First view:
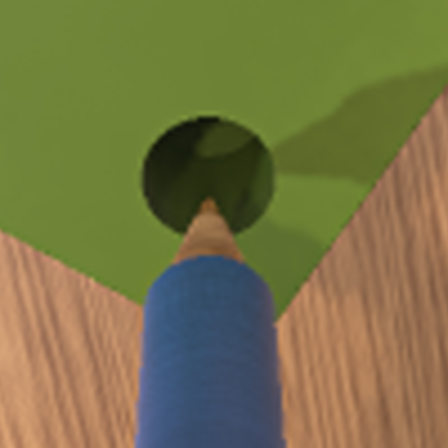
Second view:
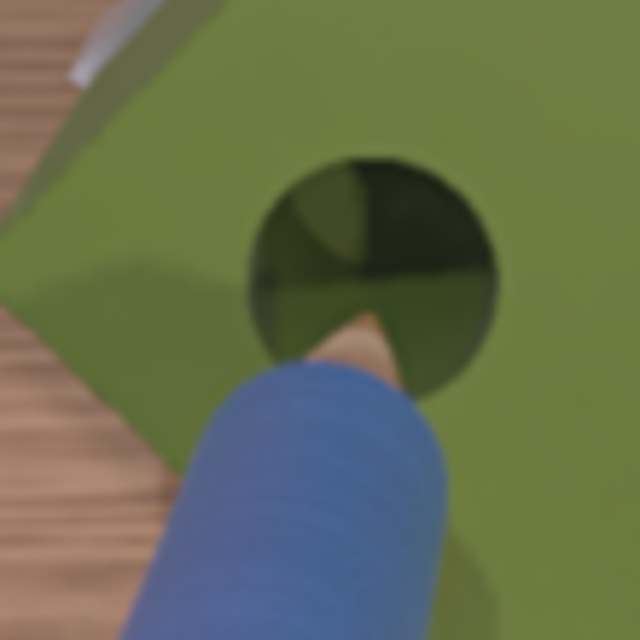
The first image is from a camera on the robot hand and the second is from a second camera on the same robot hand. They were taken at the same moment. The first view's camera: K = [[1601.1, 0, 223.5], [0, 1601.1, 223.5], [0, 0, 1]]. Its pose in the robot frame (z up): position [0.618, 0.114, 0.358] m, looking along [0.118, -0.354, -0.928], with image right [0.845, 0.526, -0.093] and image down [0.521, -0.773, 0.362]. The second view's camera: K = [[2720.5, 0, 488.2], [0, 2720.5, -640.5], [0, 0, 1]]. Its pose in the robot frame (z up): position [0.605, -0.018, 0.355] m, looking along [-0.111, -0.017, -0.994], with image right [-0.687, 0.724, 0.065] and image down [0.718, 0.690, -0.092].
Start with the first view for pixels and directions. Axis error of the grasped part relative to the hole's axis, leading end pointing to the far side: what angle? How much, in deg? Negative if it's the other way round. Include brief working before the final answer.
If it were straight, the grasped part would be seen about 24° from end-on
It's seen about 26° from end-on
Its tail end leans 26 - 24 = 2° to the far side, so its leading end points to the near side
So: -2

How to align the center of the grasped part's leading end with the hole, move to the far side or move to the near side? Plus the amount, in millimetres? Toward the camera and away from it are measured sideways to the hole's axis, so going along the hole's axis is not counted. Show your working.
The first view: leading end at (208, 204), hole at (208, 179)
The second view: leading end at (367, 325), hole at (372, 282)
Let g be the gap along the axis, d the offset away from the first view's camera, and s the offset to the right in the first view
s ≈ 0.0 mm
In the first view it looks 3.9 mm out along the axis: 0.4 g + 0.92 d = 3.9
In the second view it looks 0.2 mm across the axis (right is positive): -1.0 d - 0.02 s = 0.2
Solving: g = 10.2 mm, d = -0.2 mm
So: Far side, 0.2 mm
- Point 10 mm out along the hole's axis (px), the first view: (208, 204)
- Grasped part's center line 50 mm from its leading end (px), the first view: (209, 376)
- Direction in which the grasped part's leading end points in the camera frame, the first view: [-0.01, -0.45, 0.89]
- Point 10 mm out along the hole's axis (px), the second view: (365, 323)
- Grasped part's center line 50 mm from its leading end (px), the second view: (290, 593)
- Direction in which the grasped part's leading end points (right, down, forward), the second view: [0.05, 0.01, 1.00]
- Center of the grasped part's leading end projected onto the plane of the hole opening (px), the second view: (374, 283)
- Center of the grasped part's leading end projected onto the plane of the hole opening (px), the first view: (208, 178)

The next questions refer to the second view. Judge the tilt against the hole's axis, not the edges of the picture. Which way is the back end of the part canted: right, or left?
It's canted left.

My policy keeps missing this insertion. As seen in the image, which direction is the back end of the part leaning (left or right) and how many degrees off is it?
Left, 2 degrees
